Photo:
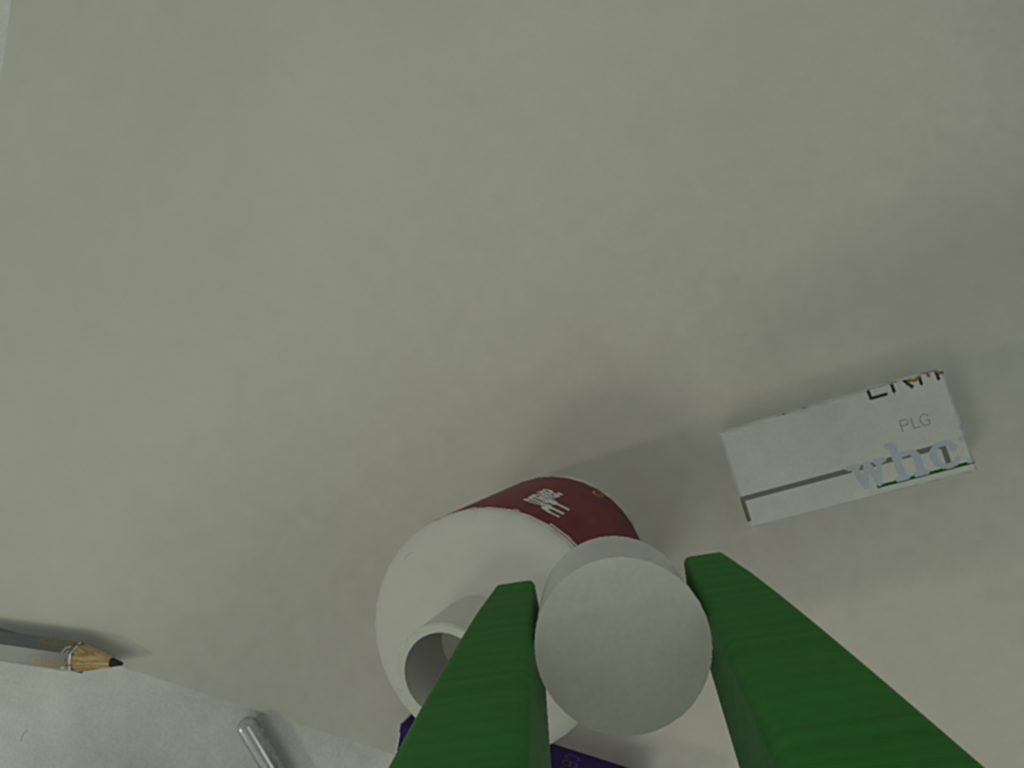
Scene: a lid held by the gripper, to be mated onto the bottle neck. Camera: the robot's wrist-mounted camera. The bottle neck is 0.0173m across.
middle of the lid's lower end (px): [614, 610]
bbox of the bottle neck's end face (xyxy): [396, 623, 492, 725]
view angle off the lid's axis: 13.1°
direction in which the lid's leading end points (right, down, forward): [0.07, 0.05, 1.00]
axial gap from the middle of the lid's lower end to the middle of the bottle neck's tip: 0.0048 m
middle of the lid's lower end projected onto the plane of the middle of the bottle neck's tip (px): [619, 602]

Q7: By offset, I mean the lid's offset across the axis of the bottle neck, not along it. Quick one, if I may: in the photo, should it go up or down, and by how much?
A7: Down, 14.3 mm

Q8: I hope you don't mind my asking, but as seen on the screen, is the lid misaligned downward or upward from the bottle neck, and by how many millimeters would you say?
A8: Upward, 14.3 mm

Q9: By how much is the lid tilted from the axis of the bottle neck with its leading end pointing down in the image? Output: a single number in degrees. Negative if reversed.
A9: 2.6

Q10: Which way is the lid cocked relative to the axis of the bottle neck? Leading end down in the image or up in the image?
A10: down

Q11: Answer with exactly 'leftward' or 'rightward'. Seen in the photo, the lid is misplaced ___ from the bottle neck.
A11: rightward

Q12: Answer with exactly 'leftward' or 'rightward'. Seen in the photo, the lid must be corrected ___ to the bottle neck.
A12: leftward
